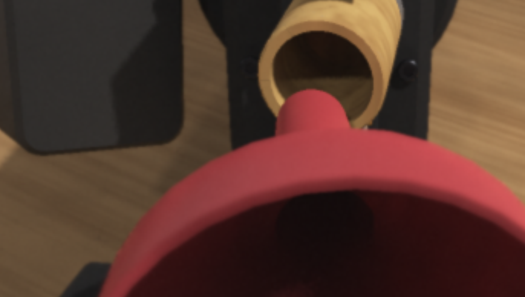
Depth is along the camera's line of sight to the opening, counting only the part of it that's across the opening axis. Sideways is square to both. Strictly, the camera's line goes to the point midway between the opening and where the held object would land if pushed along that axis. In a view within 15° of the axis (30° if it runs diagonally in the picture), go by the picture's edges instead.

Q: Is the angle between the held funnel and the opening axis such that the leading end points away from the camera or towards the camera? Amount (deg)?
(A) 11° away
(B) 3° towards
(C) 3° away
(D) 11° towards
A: A
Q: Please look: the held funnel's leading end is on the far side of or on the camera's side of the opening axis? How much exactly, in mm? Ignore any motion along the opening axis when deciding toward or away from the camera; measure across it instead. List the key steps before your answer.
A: Leading end at [311, 123], opening at [321, 81]
Gap along the axis ≈ 4.8 mm
Pushed straight in, it lands at [317, 110]
Its miss has a component of 28.4 px away from the camera
Scale that way ≈ 6.07 px/mm
Offset = 28.4 / 6.07 = 4.7 mm
Answer: Far side, 4.7 mm
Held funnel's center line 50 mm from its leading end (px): [332, 283]
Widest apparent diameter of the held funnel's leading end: 70 px
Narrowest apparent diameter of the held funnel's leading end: 67 px
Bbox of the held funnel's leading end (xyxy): [276, 89, 346, 156]
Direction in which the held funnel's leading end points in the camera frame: [-0.15, -0.45, 0.88]
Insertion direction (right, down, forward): [0.06, -0.55, 0.83]
